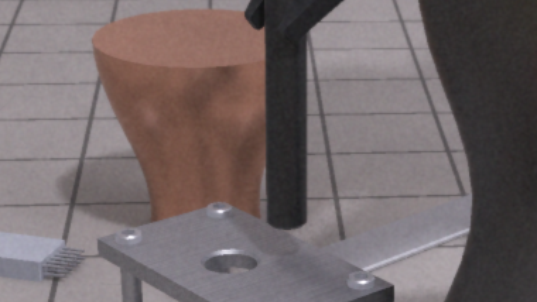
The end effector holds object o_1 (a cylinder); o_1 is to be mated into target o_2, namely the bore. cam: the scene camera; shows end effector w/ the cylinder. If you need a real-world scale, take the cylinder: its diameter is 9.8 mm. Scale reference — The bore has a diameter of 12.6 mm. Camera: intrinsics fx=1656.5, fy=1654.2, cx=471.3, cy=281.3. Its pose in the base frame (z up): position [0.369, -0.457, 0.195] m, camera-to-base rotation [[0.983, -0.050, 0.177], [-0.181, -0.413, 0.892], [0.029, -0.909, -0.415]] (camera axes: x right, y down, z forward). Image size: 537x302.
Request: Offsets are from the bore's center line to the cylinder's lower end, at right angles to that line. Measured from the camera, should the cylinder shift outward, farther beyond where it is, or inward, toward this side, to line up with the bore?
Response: Inward
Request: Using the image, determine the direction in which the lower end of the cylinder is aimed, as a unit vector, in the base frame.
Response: [-0.02, -0.10, -1.00]
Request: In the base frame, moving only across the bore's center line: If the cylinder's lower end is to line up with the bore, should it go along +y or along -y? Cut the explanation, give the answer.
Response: -y
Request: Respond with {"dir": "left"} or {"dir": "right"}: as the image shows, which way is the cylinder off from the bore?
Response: {"dir": "right"}
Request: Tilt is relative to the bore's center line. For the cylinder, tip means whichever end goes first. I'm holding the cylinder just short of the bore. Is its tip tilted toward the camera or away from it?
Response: Toward the camera.
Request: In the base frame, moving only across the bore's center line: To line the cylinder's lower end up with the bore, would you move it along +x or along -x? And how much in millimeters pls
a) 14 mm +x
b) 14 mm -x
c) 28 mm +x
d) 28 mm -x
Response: b
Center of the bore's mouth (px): [230, 261]
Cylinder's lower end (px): [287, 224]
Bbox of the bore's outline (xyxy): [204, 250, 257, 272]
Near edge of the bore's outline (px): [230, 272]
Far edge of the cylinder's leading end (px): [286, 220]
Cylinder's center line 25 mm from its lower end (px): [286, 122]
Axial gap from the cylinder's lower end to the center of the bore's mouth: 8 mm
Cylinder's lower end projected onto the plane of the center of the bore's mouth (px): [287, 253]
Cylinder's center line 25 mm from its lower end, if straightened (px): [285, 125]
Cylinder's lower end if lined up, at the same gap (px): [229, 231]
